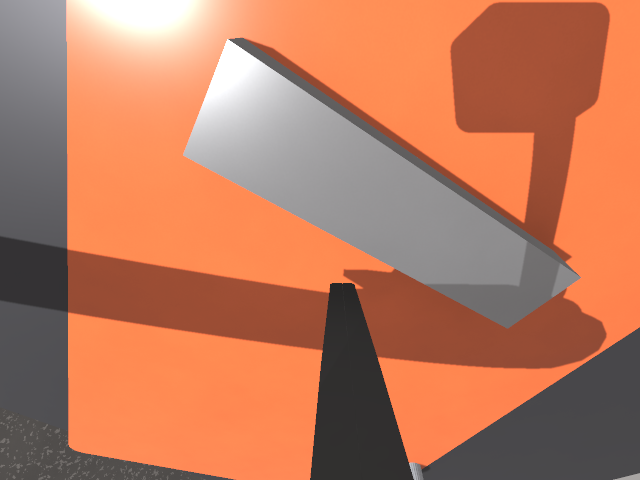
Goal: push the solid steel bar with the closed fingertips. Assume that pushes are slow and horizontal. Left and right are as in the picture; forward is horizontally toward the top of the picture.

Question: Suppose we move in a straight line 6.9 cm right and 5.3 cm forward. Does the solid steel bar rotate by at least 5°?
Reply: Yes.

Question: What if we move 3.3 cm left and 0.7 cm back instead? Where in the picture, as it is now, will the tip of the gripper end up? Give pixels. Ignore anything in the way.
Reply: (280, 295)
